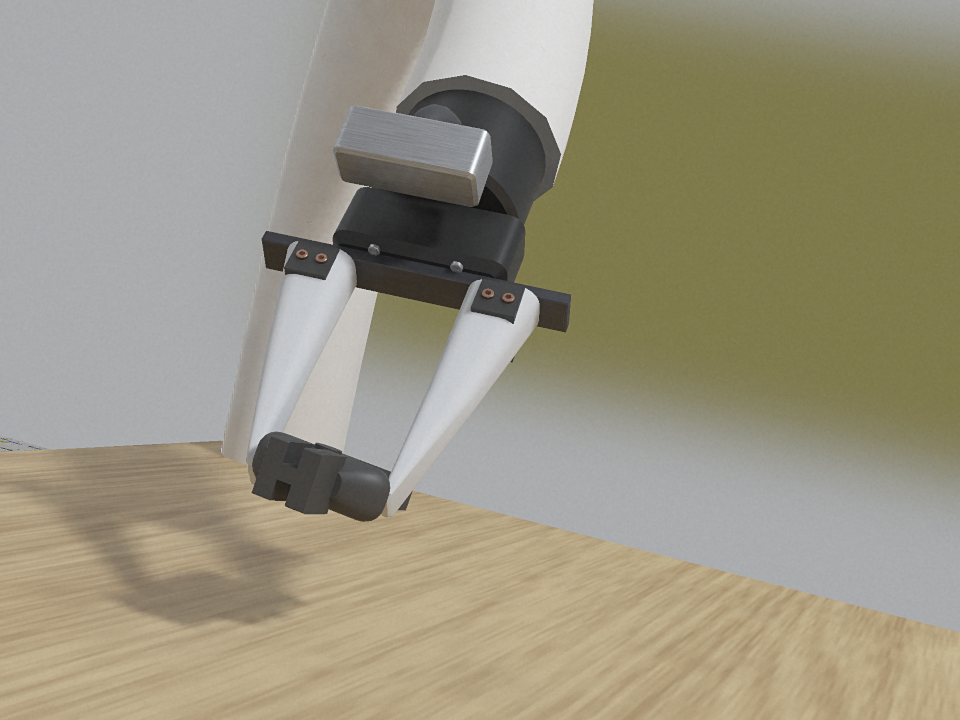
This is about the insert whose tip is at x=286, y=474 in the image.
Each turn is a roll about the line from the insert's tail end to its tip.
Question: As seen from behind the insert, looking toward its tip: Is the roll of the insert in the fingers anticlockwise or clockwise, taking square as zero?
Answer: anticlockwise
